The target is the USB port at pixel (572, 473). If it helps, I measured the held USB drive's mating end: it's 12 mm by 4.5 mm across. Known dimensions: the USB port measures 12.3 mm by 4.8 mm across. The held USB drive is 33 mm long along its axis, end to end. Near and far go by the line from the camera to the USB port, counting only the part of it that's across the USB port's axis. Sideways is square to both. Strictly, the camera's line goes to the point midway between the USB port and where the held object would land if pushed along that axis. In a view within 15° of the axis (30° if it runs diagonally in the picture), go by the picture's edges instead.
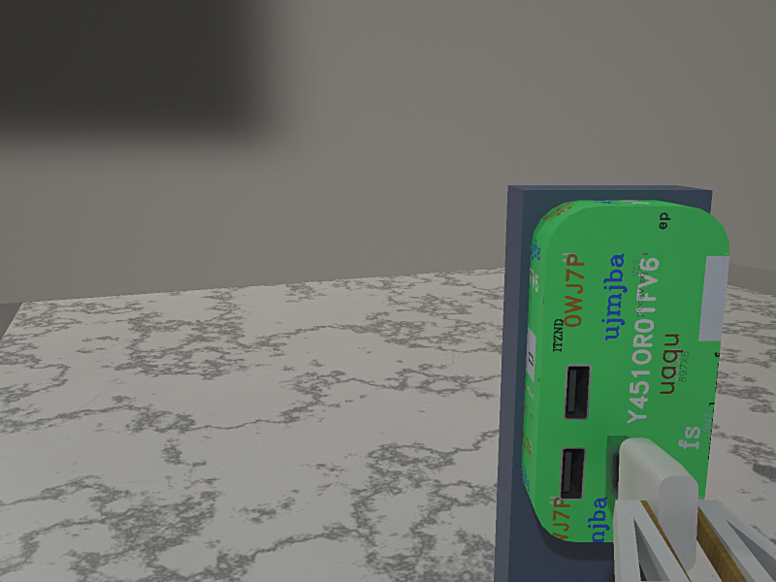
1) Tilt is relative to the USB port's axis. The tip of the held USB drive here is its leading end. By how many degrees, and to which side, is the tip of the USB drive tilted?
3.6° to the left

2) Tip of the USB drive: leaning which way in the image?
Left

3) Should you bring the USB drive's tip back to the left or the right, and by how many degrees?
The right, 3.6°

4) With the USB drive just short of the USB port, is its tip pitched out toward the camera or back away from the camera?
Back away from the camera

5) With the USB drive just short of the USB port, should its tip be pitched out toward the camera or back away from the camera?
Out toward the camera

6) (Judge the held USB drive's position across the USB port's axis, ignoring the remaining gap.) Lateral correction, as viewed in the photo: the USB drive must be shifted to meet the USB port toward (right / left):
Left
